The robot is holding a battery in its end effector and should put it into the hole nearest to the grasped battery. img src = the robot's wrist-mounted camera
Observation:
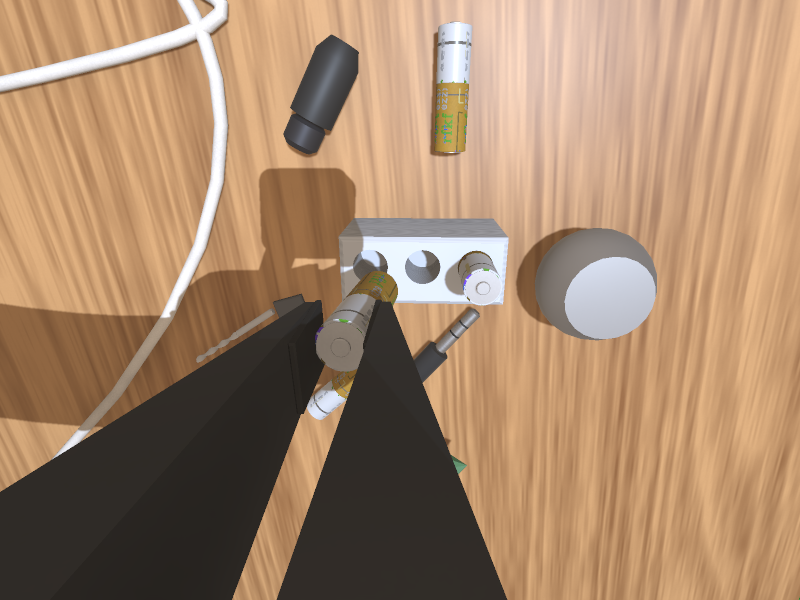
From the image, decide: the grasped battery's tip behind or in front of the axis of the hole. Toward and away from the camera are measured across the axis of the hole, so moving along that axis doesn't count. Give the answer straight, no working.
In front

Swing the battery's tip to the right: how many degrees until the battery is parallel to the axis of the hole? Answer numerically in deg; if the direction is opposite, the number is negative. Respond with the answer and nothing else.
-6

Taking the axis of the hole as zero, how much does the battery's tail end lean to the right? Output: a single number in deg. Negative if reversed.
-6

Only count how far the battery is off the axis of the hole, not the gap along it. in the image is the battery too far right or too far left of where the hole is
too far right

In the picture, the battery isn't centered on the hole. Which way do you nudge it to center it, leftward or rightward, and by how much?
Leftward, 5.9 mm

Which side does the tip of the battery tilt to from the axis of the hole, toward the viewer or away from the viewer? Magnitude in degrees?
1 degree away

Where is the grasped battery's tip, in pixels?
(378, 290)

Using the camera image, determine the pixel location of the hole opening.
(370, 266)

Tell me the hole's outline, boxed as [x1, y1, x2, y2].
[353, 249, 387, 283]

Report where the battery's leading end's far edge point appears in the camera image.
(372, 307)

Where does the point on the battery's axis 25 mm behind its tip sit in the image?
(363, 313)

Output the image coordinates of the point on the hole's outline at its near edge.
(375, 250)

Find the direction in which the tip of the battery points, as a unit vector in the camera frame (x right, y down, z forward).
[0.14, -0.30, 0.94]

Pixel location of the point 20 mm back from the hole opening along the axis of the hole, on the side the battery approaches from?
(364, 281)

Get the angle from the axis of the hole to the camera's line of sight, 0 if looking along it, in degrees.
18

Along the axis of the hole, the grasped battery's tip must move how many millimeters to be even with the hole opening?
29.8 mm

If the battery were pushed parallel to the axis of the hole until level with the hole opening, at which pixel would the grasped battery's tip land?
(385, 266)
